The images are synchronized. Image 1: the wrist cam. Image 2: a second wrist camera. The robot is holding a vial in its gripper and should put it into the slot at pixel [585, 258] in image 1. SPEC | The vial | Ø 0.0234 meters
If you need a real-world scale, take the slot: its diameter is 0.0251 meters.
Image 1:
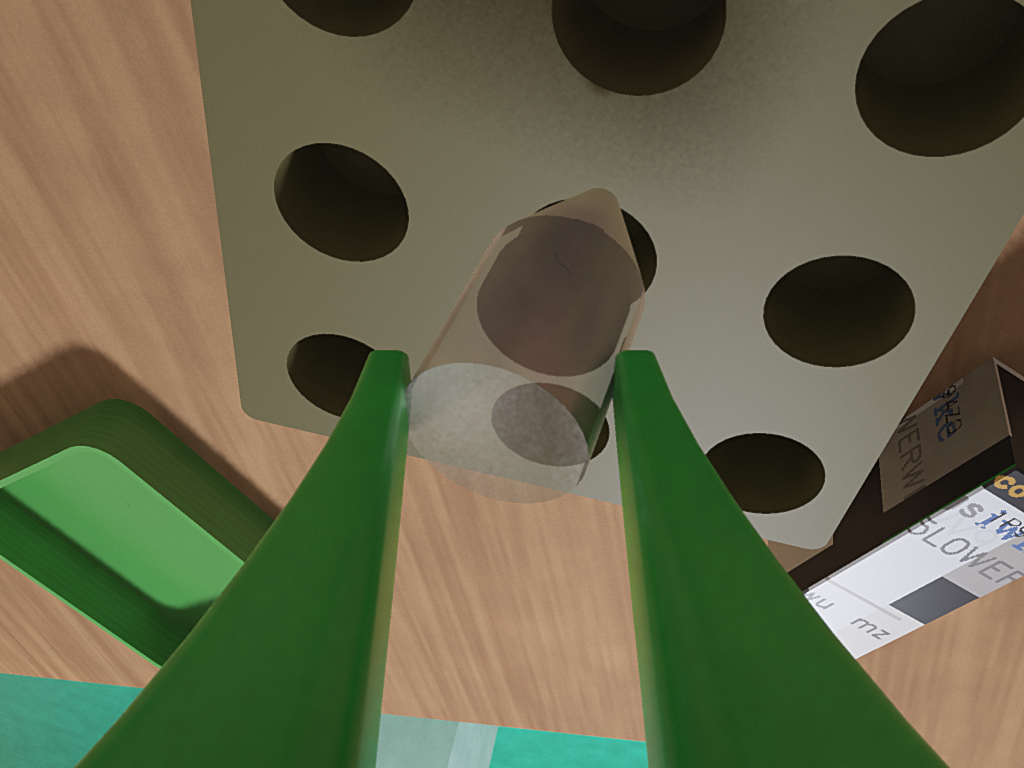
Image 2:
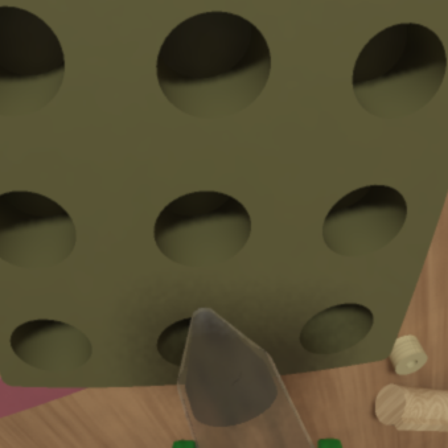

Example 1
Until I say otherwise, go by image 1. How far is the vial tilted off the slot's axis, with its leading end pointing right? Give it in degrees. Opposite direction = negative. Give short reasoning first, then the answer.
Leading end at (600, 204)
50 mm back along its center line: (495, 432)
If it were straight, that would be at (542, 441)
The difference has a component of 47.8 px left
At about 8.41 px/mm, that's 47.8 / 8.41 = 5.7 mm
Its tail end leans asin(5.7 / 50) = 7° that way, so its leading end points right
Answer: +7
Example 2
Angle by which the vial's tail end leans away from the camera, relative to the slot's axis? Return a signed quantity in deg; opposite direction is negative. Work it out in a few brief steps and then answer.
If it were straight, the vial would be seen about 35° from end-on
It's seen about 36° from end-on
Its tail end leans 36 - 35 = 1° away from the camera, so its leading end points toward the camera
Answer: +1
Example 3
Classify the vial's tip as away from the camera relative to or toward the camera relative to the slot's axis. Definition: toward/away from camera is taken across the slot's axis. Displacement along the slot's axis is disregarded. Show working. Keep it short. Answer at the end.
Image 1: leading end at (600, 204), slot at (585, 258)
Image 2: leading end at (203, 315), slot at (202, 231)
Let g be the gap along the axis, d the offset away from image 1's camera, and s the offset to the right in image 1
s ≈ 0.2 mm
In image 1 it looks -8.6 mm out along the axis: 0.61 g + 0.79 d = -8.6
In image 2 it looks 21.8 mm out along the axis: 0.64 g - 0.75 d - 0.17 s = 21.8
Solving: g = 11.2 mm, d = -19.5 mm
Answer: Toward
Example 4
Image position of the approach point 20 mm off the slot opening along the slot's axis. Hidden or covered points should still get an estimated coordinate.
(567, 332)
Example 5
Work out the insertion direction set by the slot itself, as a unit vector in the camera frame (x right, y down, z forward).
[0.20, -0.69, 0.70]
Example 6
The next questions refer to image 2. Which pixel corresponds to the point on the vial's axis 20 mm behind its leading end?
(224, 373)
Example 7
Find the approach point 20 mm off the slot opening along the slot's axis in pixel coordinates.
(214, 285)
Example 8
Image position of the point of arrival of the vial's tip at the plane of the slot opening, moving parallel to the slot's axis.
(197, 285)
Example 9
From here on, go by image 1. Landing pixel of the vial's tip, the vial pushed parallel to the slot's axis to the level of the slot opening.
(609, 165)
